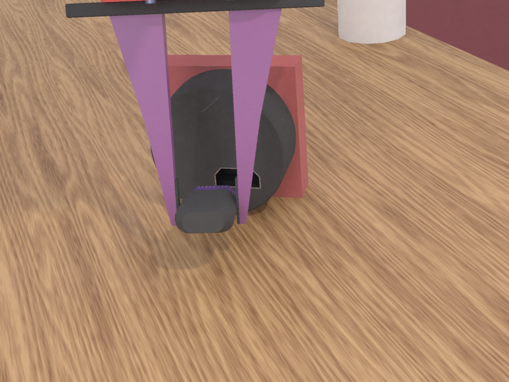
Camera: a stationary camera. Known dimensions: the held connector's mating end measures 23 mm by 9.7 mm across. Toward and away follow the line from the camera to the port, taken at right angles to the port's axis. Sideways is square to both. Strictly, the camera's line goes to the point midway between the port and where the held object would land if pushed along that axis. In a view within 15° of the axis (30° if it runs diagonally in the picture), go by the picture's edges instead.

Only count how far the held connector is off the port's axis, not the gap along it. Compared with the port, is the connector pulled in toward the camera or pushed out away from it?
Pushed out
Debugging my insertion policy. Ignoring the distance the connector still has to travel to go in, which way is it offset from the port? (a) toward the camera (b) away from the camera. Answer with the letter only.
b
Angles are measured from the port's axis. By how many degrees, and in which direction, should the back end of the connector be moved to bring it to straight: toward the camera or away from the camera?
18.3°, away from the camera
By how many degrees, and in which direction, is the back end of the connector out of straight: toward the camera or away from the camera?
18.3°, toward the camera
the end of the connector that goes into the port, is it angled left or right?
left
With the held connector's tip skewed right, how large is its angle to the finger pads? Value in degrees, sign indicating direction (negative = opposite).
0.0
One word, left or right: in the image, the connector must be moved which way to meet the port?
right
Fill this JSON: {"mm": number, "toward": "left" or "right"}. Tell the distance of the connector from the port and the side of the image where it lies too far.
{"mm": 6.0, "toward": "left"}
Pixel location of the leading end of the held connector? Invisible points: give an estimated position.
(213, 195)
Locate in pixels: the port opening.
(237, 177)
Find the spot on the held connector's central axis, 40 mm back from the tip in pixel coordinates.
(204, 217)
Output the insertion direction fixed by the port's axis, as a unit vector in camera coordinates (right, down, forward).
[0.24, -0.48, 0.84]
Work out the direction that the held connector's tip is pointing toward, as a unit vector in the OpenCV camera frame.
[0.04, -0.25, 0.97]
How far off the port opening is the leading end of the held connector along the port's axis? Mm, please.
19.5 mm
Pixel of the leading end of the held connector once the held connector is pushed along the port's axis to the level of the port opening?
(224, 177)
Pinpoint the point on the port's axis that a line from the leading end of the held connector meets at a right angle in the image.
(226, 195)
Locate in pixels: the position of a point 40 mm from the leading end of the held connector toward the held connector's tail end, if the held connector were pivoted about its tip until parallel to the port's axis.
(188, 237)
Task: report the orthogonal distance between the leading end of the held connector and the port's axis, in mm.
7.1 mm
